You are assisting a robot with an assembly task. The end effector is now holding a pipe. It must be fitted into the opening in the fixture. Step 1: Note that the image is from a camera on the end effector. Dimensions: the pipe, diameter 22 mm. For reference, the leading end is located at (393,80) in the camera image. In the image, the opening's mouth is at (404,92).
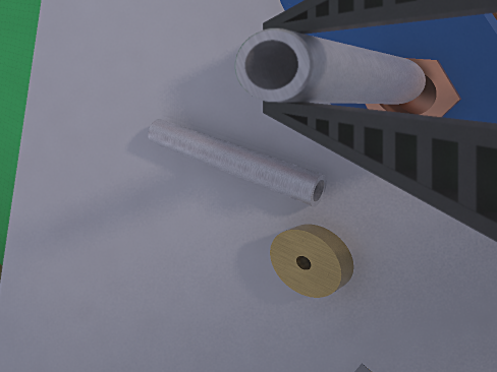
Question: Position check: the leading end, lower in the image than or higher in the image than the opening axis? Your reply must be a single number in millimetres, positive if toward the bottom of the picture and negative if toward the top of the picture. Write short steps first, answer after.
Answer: Leading end at (393,80), opening at (404,92)
Gap along the axis ≈ 6.5 mm
Pushed straight in, it lands at (398,80)
Its miss has a component of 12.2 px toward the top of the picture
Scale that way ≈ 2.12 px/mm
Offset = 12.2 / 2.12 = 5.8 mm
Final answer: -5.8

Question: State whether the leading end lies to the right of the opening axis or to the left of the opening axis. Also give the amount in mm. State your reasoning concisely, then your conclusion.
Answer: Leading end at (393,80), opening at (404,92)
Gap along the axis ≈ 6.5 mm
Pushed straight in, it lands at (398,80)
Its miss has a component of 5.7 px to the left
Scale that way ≈ 2.73 px/mm
Offset = 5.7 / 2.73 = 2.1 mm
Final answer: left, 2.1 mm

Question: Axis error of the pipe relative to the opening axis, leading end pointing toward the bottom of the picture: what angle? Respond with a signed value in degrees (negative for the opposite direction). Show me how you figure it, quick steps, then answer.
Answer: Leading end at (393,80)
50 mm back along its center line: (357,75)
If it were straight, that would be at (354,79)
The difference has a component of 3.5 px toward the top of the picture
At about 2.49 px/mm, that's 3.5 / 2.49 = 1.4 mm
Its tail end leans asin(1.4 / 50) = 2° that way, so its leading end points toward the bottom of the picture
Final answer: 2

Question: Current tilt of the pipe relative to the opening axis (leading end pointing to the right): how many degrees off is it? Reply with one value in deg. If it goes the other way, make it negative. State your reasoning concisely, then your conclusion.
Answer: Leading end at (393,80)
50 mm back along its center line: (357,75)
If it were straight, that would be at (354,79)
The difference has a component of 3.3 px to the right
At about 3.01 px/mm, that's 3.3 / 3.01 = 1.1 mm
Its tail end leans asin(1.1 / 50) = 1° that way, so its leading end points to the left
Final answer: -1

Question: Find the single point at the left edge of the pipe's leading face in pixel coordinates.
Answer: (364,80)

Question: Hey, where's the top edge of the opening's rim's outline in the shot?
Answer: (403,69)

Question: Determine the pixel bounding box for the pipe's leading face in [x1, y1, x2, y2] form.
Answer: [364, 56, 425, 104]

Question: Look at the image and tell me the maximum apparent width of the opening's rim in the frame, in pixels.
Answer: 62 px

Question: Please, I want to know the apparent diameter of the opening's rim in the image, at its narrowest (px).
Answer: 47 px

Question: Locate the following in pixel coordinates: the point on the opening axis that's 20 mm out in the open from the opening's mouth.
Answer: (390,93)
